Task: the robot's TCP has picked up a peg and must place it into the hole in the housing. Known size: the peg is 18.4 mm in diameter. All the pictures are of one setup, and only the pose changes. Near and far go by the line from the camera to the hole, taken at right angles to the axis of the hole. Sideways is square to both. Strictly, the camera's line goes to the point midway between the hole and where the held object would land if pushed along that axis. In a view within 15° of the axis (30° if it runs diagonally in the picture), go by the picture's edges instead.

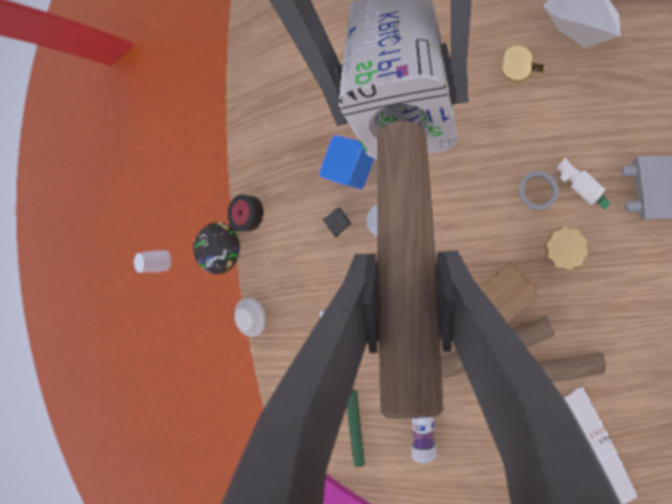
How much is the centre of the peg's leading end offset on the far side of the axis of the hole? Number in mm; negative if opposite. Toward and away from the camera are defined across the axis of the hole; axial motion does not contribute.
0.0

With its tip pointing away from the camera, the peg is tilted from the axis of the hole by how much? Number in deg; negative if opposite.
0

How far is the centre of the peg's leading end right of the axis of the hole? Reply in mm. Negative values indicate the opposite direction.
0.0
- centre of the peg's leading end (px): [401, 134]
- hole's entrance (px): [401, 125]
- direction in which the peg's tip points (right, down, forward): [-0.03, -0.96, 0.27]

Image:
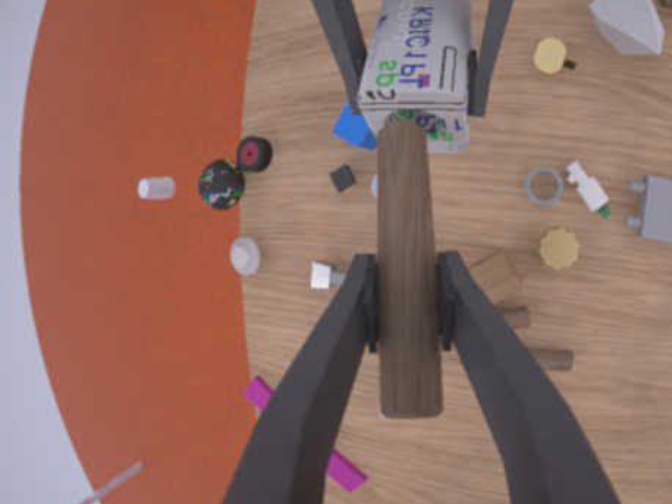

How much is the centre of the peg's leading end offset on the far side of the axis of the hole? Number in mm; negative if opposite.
-2.4

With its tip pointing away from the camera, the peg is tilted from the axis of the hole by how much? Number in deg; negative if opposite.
9

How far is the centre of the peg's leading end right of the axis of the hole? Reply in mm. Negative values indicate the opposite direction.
-4.6
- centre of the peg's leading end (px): [401, 134]
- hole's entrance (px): [415, 126]
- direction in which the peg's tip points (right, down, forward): [-0.03, -0.96, 0.27]

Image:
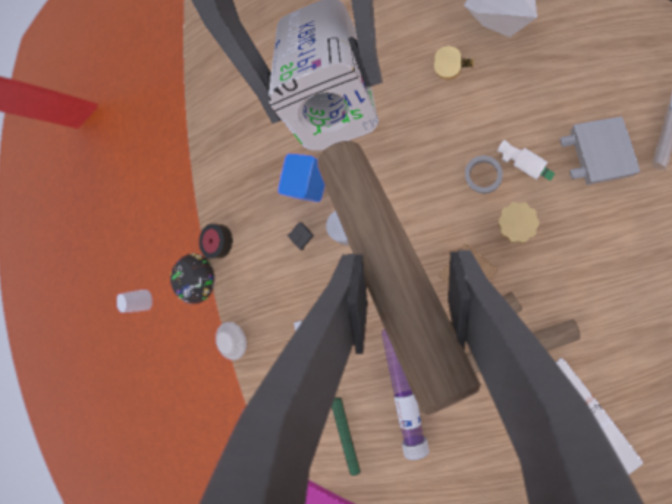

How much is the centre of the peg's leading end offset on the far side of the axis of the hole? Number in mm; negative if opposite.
-1.8

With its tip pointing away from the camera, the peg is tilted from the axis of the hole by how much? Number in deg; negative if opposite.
4

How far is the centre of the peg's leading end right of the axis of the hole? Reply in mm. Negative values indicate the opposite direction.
4.0
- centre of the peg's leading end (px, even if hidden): [339, 156]
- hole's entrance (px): [325, 113]
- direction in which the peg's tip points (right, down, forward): [-0.39, -0.84, 0.37]

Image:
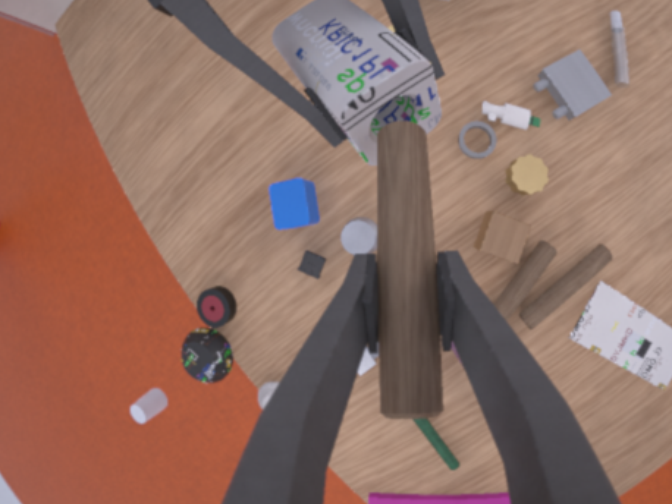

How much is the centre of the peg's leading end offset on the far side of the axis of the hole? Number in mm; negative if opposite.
0.9

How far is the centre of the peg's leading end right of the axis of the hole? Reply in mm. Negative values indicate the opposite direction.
-2.3
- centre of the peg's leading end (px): [401, 134]
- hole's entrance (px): [396, 120]
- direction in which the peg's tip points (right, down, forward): [-0.03, -0.96, 0.27]

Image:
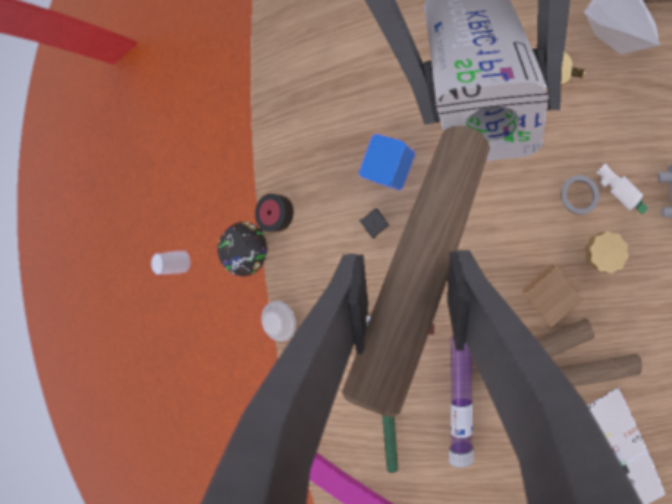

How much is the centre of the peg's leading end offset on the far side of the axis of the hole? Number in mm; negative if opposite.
0.7

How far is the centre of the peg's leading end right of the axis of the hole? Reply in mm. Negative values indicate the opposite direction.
-10.7
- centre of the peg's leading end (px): [466, 139]
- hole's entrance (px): [493, 128]
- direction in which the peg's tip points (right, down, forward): [0.34, -0.91, 0.24]

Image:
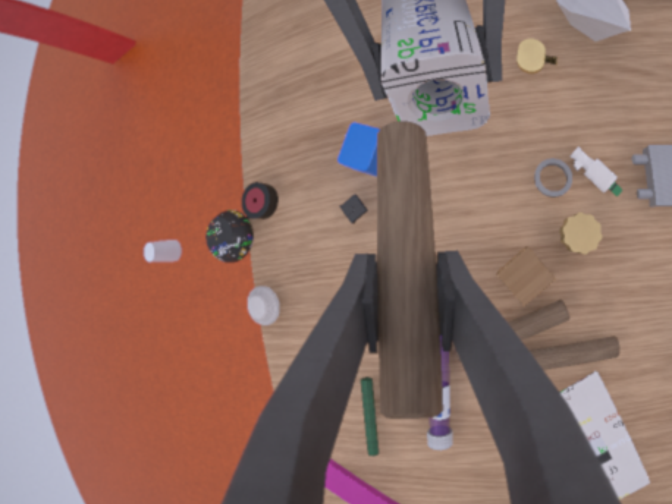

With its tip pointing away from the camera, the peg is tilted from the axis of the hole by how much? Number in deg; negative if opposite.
0

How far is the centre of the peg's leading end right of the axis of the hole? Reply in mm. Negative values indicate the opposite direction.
-15.0
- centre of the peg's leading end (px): [401, 134]
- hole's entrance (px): [438, 101]
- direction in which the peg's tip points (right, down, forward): [-0.03, -0.96, 0.27]

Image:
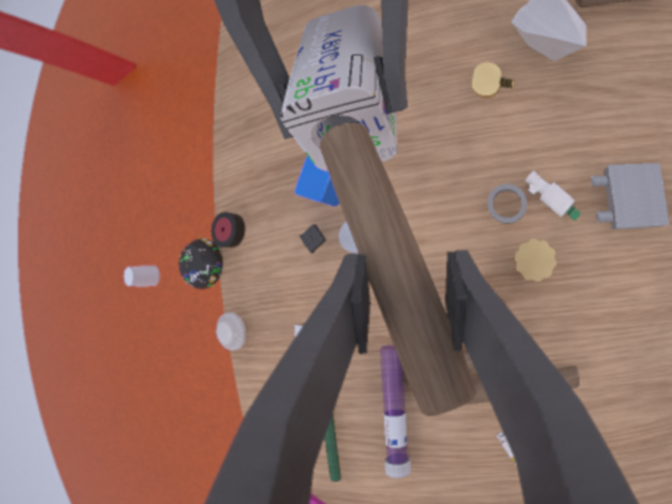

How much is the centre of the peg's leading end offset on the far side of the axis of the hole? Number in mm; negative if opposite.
-12.3

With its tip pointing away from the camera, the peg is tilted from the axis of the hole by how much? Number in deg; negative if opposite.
-5

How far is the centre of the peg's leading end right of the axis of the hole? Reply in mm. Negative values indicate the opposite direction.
0.8
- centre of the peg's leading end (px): [342, 136]
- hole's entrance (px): [340, 136]
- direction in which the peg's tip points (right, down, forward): [-0.37, -0.91, 0.18]

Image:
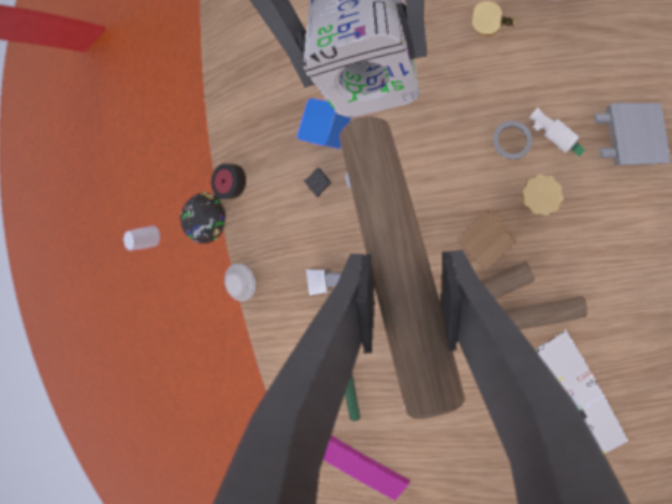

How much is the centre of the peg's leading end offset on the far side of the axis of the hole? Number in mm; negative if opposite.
-3.6

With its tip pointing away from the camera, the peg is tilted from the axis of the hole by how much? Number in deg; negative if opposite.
1

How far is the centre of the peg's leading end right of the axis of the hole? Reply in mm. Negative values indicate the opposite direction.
-1.2
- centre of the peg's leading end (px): [364, 129]
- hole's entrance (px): [364, 82]
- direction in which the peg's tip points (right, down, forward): [-0.25, -0.95, 0.17]
